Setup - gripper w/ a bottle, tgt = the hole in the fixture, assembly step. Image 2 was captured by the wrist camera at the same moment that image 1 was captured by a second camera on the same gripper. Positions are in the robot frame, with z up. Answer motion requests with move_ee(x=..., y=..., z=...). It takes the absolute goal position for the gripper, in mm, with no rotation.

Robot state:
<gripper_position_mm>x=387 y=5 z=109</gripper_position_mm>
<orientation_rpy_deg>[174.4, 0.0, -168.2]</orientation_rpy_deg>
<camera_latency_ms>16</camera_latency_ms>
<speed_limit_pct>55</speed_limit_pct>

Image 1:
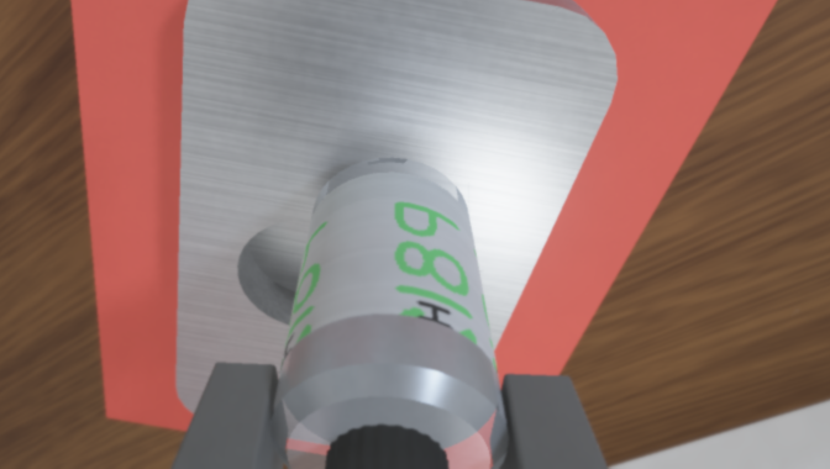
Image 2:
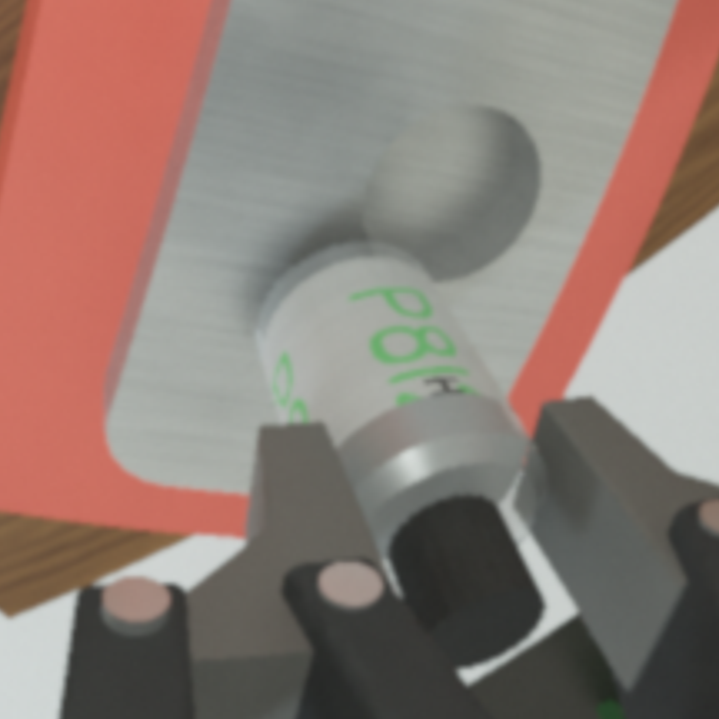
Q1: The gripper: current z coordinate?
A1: 109
